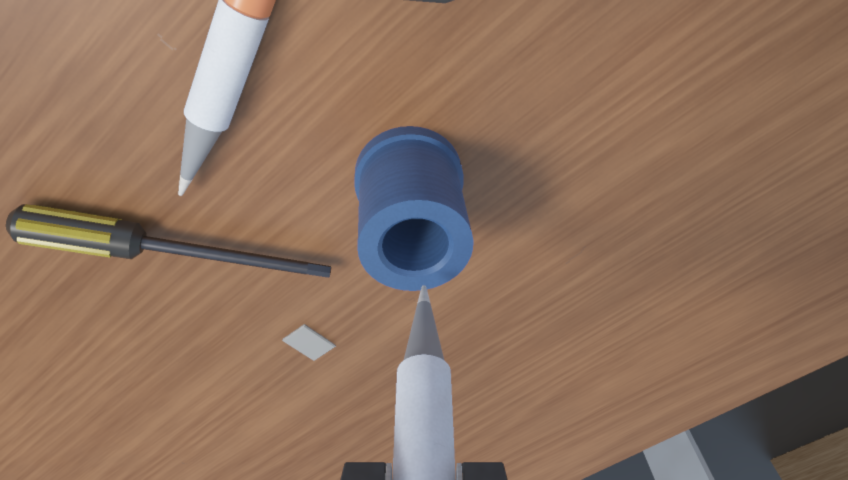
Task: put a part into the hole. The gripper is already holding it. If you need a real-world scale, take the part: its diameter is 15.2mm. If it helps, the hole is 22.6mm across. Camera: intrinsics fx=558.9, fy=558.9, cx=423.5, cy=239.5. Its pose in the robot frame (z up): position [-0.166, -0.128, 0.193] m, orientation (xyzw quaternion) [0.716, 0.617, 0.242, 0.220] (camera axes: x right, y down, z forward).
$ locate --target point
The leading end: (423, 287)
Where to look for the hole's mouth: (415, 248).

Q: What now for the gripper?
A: Swing the part's rear end 4° right, pivoting on its leading end. Shift the part 10 mm toward the camera. Then push it straight in.
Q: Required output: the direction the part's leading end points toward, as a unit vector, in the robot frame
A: [0.00, 0.07, -1.00]
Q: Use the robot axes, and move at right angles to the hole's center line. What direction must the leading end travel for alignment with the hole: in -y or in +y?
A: -y
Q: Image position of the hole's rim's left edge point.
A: (382, 251)
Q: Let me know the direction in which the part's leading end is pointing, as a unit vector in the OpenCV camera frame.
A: [0.00, -0.62, 0.78]
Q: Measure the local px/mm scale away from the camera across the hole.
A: 2.3
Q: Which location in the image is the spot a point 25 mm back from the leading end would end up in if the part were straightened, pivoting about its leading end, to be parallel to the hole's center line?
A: (430, 343)
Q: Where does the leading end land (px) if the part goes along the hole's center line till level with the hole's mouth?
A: (422, 270)
